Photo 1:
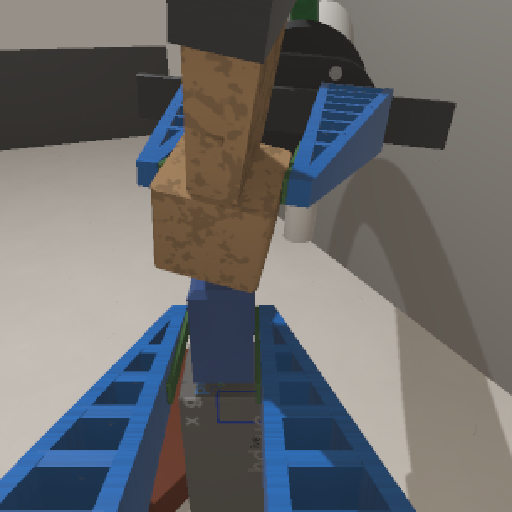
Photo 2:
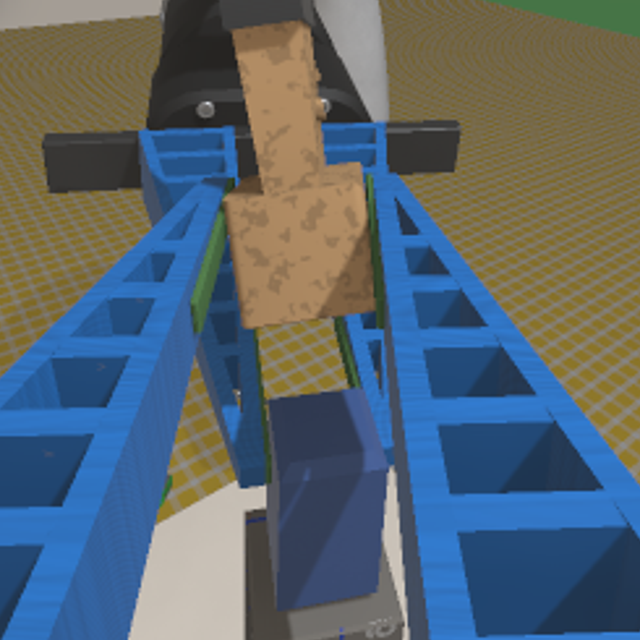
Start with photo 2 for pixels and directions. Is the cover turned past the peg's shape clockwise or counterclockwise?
clockwise
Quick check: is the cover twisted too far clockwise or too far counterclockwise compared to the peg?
clockwise
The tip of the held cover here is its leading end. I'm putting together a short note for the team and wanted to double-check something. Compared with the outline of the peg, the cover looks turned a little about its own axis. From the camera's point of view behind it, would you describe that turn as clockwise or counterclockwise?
Clockwise
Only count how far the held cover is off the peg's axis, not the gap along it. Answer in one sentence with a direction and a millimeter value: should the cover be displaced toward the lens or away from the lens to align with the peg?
It should be displaced 12.2 mm toward the lens.
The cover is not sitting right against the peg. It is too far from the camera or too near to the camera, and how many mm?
Too far from the camera, by 12.2 mm.
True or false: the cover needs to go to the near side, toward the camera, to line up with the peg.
True
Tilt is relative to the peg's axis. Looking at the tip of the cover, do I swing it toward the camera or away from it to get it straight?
Away
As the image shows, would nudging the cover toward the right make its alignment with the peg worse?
No
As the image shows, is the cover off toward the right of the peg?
No
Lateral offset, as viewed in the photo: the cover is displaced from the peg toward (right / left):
Left
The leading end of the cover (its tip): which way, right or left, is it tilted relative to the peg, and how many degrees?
Right, 11°
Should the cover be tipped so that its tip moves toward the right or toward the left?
Its tip should move toward the left.
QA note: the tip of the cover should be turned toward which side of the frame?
Left
